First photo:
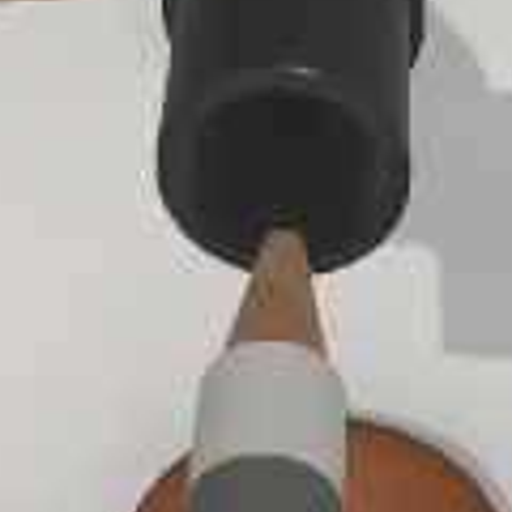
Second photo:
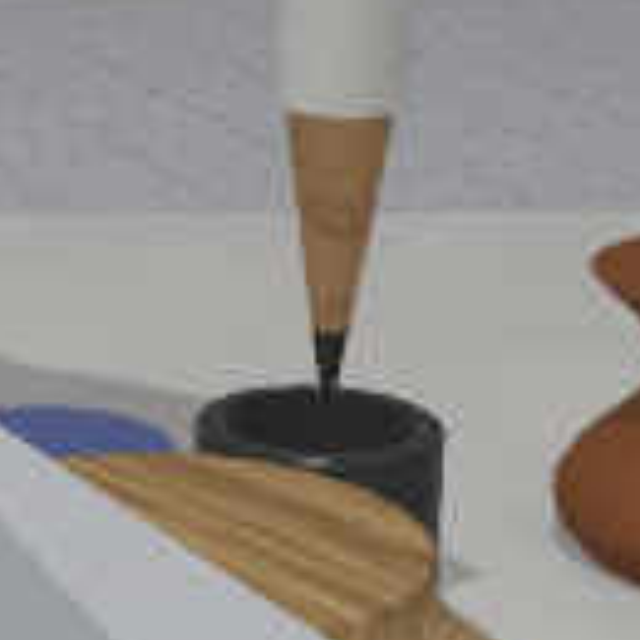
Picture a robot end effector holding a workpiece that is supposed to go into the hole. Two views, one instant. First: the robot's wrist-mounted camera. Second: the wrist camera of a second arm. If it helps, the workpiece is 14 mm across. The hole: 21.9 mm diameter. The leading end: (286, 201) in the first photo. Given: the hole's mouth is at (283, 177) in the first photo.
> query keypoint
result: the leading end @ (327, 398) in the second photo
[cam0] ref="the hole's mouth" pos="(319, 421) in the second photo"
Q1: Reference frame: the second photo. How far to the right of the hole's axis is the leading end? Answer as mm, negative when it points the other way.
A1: +1
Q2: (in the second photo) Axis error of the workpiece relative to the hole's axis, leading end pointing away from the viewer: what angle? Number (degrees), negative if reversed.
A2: +0.2
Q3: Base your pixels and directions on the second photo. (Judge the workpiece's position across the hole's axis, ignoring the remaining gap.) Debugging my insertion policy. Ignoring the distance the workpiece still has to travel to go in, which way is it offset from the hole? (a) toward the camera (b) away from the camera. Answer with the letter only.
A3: b
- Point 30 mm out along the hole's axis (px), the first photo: (272, 350)
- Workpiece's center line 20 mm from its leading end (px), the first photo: (278, 314)
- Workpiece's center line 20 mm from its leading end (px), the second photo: (334, 222)
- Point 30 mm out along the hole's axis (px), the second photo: (330, 155)
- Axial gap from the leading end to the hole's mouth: 2 mm
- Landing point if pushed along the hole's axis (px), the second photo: (326, 418)
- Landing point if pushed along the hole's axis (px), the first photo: (287, 189)
